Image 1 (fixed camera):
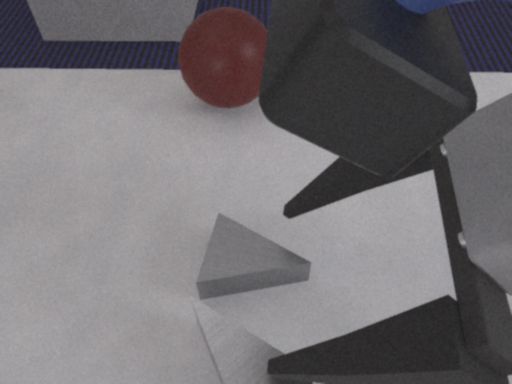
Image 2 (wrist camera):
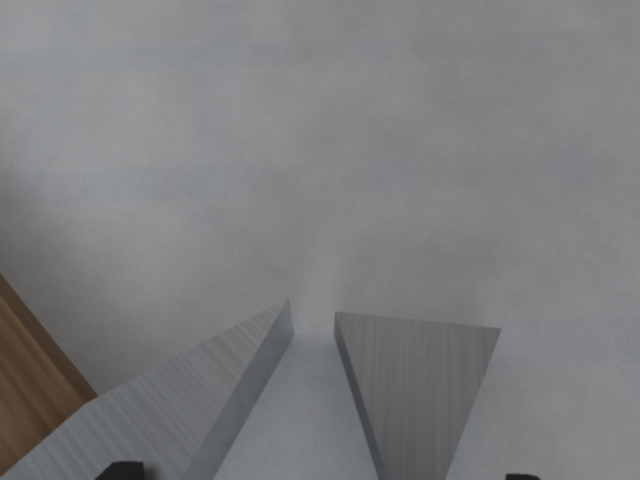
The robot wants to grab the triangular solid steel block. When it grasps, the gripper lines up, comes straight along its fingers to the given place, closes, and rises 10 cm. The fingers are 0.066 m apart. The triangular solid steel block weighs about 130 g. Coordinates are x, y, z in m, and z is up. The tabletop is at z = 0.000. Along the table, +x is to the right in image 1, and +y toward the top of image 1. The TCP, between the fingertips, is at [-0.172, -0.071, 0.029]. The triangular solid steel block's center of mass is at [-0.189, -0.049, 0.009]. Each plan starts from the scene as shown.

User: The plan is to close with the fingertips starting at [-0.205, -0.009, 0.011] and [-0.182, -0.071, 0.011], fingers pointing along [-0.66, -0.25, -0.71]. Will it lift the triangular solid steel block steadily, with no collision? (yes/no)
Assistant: yes

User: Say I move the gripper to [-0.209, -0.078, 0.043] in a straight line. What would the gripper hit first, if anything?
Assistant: Nothing

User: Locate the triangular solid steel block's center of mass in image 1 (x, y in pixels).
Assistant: [242, 260]
